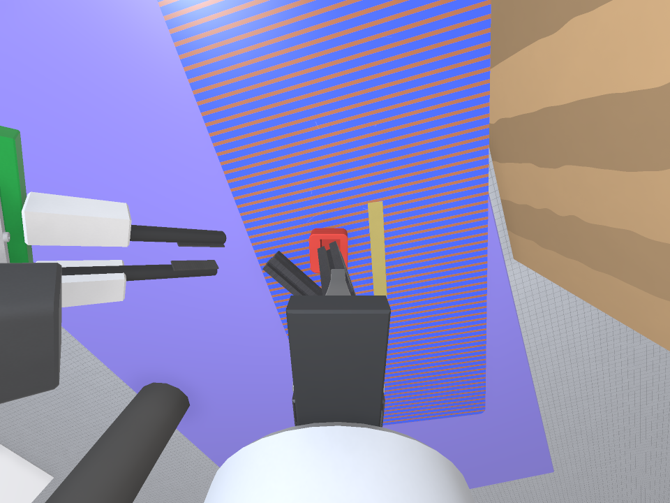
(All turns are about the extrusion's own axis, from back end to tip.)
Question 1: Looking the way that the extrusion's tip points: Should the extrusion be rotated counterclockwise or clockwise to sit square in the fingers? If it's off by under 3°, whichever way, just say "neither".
Clockwise
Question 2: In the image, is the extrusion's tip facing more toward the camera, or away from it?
Away
